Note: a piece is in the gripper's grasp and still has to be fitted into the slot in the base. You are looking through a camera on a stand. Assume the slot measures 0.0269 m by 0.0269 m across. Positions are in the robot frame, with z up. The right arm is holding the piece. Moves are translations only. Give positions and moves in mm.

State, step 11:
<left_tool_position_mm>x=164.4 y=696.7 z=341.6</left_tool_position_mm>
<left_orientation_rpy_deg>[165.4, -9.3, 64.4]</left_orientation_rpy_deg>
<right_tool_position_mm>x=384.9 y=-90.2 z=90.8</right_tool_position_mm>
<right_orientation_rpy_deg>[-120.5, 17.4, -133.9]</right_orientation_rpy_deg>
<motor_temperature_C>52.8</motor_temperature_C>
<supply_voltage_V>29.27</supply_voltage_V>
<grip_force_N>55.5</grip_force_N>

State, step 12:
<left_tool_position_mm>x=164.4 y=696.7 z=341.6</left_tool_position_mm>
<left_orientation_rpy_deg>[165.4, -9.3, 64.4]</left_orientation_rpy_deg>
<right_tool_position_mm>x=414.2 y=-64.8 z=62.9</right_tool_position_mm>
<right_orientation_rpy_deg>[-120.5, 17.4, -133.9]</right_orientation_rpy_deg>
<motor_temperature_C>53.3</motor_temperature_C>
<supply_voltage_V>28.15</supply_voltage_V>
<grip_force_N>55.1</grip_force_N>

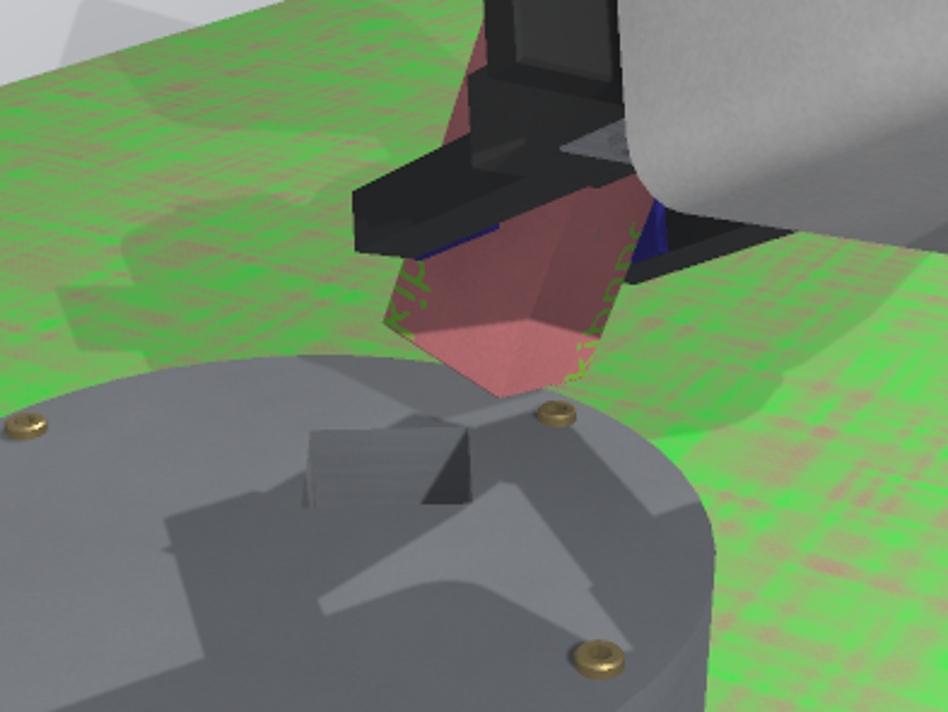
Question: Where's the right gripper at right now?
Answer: x=414.2 y=-64.8 z=62.9
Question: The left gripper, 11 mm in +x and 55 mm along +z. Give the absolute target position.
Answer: x=175.4 y=696.7 z=396.6
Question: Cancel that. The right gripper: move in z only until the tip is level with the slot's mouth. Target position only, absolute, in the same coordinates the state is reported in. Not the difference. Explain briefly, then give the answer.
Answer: Now at x=414.2 y=-64.8 z=62.9
Move by x=0.0 y=0.0 z=-16.4
x: 414.2 + 0.0 = 414.2
y: -64.8 + 0.0 = -64.8
z: 62.9 - 16.4 = 46.5
Answer: x=414.2 y=-64.8 z=46.5
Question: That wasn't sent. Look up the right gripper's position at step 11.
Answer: x=384.9 y=-90.2 z=90.8
